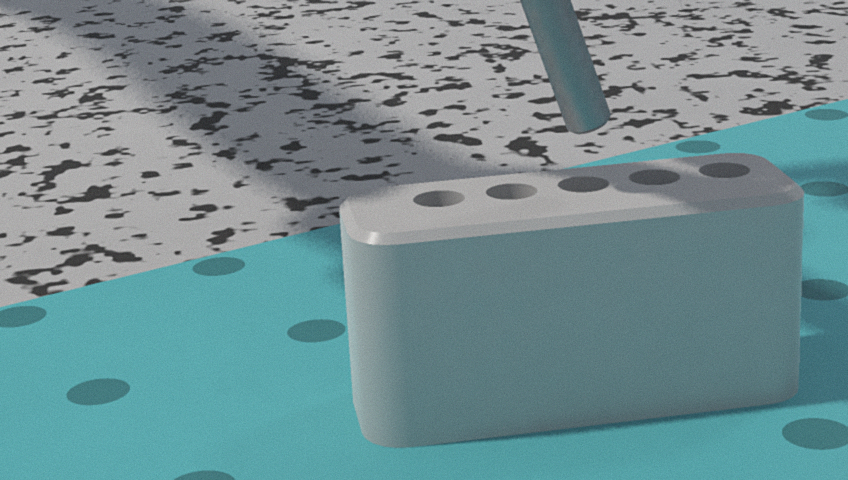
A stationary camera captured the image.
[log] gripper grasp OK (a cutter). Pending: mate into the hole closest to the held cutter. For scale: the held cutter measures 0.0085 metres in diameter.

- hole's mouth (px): (583, 184)
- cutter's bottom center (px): (590, 125)
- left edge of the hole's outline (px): (557, 184)
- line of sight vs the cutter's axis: 69°
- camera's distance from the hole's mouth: 31.0 cm
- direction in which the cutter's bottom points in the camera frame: [0.35, 0.85, 0.39]

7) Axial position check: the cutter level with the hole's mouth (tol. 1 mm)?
no
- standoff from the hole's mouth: 12.4 mm
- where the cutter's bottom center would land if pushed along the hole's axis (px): (591, 189)
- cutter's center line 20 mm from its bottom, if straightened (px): (588, 17)

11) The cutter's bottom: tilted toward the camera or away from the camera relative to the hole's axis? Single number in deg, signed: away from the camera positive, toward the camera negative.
6

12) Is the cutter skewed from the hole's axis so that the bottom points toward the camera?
no

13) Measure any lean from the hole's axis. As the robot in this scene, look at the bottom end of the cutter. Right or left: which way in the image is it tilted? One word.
right

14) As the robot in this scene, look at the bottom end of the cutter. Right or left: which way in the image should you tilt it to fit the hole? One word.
left

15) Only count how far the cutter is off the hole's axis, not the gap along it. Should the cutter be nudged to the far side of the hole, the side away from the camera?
Yes

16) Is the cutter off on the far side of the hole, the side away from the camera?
No
